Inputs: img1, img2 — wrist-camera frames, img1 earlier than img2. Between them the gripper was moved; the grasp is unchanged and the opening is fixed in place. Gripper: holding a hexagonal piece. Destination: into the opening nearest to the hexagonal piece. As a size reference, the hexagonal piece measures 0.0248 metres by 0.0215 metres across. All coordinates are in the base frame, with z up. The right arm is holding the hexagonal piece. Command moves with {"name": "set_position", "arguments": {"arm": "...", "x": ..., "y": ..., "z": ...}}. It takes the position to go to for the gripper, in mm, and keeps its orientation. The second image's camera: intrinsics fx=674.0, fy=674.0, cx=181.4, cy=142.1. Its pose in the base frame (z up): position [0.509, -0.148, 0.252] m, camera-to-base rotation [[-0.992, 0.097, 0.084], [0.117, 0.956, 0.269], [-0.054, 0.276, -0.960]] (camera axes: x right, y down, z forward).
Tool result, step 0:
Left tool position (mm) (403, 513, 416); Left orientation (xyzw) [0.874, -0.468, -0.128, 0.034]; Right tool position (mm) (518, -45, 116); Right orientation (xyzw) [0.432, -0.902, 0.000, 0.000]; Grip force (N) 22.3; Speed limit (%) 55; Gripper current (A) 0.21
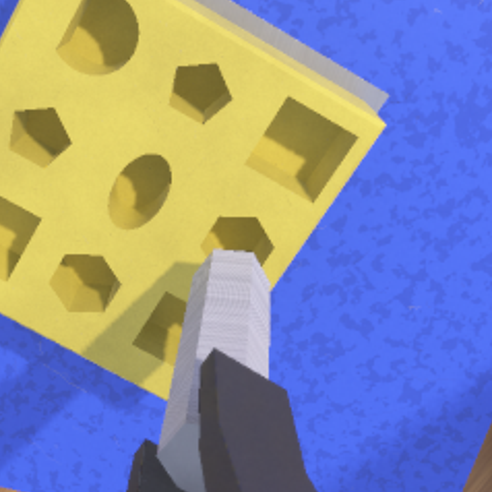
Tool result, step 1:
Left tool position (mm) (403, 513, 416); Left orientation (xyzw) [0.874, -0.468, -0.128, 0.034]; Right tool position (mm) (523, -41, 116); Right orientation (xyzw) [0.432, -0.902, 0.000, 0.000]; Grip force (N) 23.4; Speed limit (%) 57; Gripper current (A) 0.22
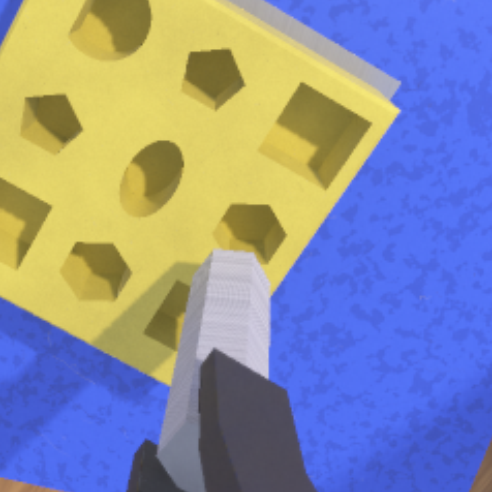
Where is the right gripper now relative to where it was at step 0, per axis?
(5, 4, 0)

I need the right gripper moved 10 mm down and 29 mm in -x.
{"name": "set_position", "arguments": {"arm": "right", "x": 494, "y": -41, "z": 106}}

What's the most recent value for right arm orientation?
[0.432, -0.902, 0.000, 0.000]
